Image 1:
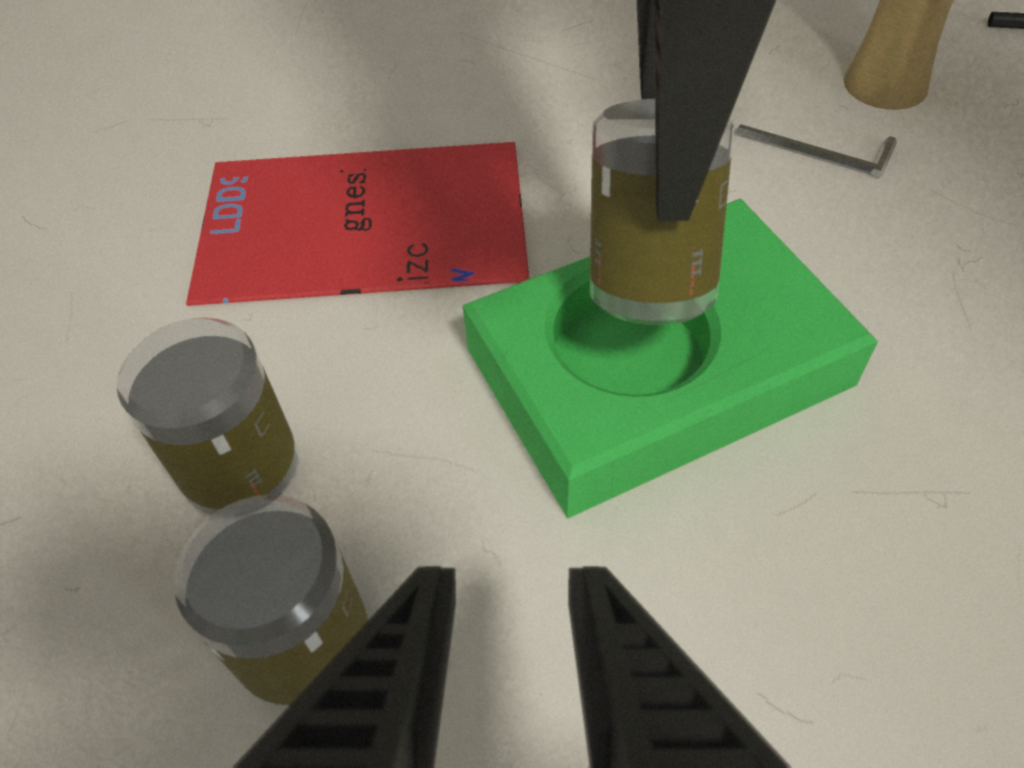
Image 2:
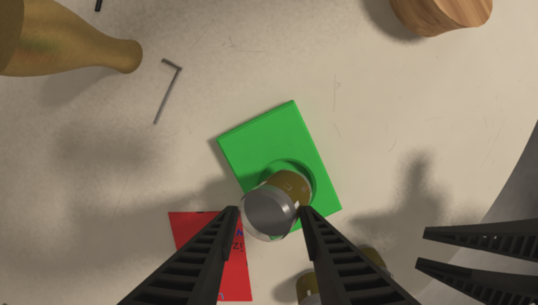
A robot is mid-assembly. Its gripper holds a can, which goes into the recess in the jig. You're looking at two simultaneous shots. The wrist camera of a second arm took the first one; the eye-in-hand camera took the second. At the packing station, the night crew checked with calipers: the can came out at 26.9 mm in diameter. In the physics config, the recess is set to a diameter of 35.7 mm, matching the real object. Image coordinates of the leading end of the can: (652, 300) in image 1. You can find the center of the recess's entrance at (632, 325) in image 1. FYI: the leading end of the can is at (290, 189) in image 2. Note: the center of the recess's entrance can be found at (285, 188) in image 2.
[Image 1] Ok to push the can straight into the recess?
Not yet. Tilt the can's rear end 4 degrees right and 22 degrees to the near side, pivoting on its leading end. Shift the can 3.7 mm left. Then slide it straight in.
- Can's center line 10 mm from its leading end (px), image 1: (655, 257)
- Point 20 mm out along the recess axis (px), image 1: (639, 263)
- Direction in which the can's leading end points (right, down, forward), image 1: [0.03, 0.86, 0.52]
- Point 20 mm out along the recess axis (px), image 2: (287, 201)
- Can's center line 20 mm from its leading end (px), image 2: (277, 202)
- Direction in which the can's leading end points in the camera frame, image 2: [0.39, -0.20, 0.90]
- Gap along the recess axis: 10.7 mm
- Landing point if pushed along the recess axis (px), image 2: (288, 183)
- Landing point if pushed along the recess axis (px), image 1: (648, 332)
